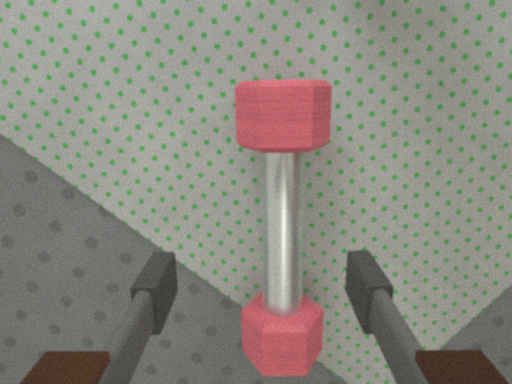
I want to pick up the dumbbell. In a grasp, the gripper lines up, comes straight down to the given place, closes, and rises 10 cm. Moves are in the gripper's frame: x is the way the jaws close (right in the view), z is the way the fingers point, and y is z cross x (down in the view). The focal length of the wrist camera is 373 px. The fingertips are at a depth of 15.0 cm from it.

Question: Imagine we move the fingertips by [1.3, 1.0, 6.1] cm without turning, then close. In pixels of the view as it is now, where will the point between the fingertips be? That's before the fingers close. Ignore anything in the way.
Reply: [283, 236]

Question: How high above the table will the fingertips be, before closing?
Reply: 3.2 cm

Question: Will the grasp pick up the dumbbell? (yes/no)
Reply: no

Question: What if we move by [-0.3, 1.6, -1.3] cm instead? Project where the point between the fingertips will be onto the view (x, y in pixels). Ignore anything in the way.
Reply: [254, 326]

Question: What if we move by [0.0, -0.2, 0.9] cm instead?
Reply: [261, 257]

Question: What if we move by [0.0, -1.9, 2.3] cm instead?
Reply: [261, 208]

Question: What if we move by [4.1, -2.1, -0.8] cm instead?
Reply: [374, 229]

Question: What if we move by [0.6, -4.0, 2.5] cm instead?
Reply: [273, 163]

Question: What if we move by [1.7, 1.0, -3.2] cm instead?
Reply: [313, 344]

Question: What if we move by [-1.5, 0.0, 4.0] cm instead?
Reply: [231, 234]
